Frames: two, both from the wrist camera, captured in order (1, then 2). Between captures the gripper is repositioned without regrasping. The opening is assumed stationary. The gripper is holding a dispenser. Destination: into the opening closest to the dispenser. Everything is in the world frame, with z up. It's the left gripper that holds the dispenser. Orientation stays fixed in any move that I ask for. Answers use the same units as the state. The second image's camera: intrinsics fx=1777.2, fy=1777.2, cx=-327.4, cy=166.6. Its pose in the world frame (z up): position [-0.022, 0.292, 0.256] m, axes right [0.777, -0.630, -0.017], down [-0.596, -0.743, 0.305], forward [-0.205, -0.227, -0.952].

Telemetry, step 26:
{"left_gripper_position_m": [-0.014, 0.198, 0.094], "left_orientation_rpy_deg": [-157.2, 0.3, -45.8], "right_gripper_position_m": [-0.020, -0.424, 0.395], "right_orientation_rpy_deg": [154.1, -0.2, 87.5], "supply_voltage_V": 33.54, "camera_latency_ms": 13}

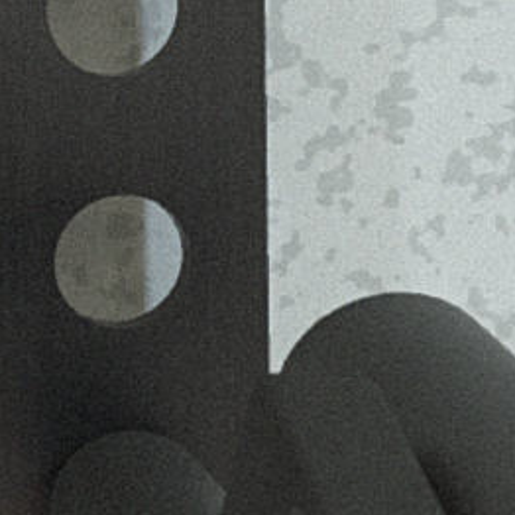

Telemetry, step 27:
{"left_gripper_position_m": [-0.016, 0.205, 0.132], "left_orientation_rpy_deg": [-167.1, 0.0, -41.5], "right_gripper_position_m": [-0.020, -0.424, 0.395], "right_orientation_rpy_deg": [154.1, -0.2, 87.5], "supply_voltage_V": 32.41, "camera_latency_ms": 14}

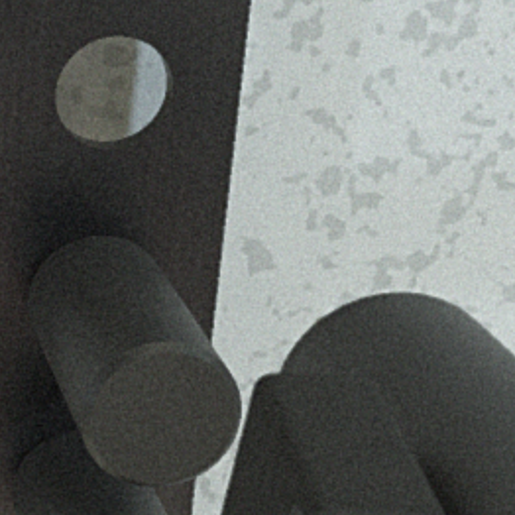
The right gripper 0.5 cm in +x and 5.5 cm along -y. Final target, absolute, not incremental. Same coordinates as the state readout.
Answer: [-0.015, -0.479, 0.395]

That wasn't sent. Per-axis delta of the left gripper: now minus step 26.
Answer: [-0.002, 0.007, 0.038]
